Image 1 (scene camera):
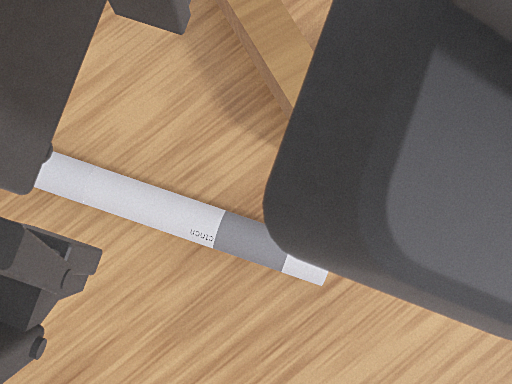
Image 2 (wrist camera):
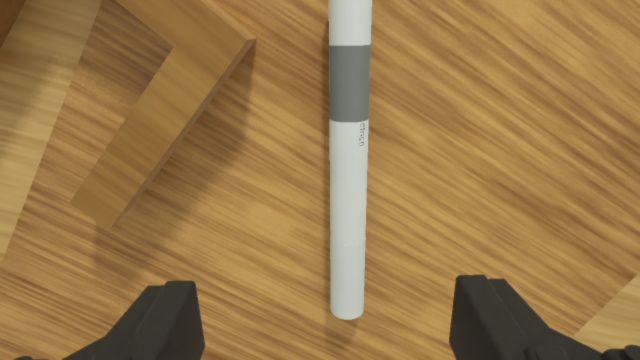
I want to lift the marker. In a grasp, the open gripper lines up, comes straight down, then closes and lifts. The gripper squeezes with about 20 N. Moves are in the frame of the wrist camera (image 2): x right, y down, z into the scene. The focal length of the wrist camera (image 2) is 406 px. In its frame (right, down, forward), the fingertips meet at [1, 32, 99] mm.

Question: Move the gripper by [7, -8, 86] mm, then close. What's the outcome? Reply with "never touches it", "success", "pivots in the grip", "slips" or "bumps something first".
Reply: success

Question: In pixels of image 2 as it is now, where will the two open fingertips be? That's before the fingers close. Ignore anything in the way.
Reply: [272, 235] and [406, 232]

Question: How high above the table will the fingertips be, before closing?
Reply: 8 mm

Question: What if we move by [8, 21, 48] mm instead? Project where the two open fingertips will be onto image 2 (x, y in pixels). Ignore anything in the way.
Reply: [263, 329] and [431, 326]

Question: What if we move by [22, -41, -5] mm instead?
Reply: [290, 145] and [553, 139]

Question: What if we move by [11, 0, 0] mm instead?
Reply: [246, 314] and [497, 309]

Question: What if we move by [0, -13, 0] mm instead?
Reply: [201, 259] and [451, 254]

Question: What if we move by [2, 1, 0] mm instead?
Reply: [209, 319] and [459, 314]

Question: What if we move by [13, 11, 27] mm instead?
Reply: [268, 320] and [465, 316]

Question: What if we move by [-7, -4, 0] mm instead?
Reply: [172, 297] and [422, 292]

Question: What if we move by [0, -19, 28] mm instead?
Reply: [227, 225] and [422, 221]
